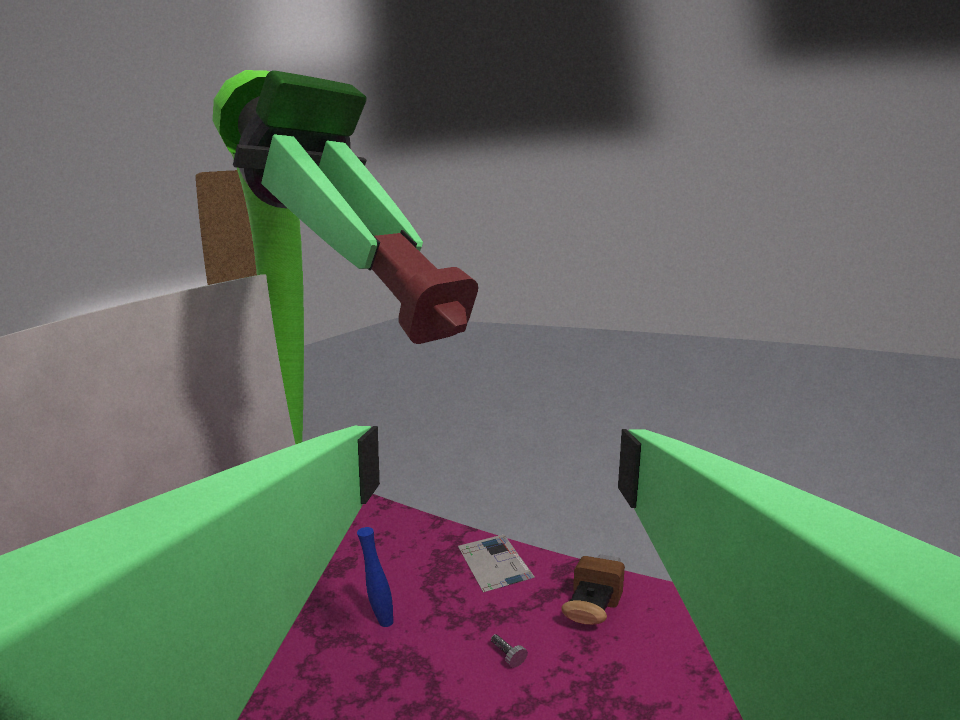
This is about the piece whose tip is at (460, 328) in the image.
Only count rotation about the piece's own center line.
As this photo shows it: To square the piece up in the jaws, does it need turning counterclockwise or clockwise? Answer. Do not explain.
Clockwise
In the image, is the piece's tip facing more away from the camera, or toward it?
Toward
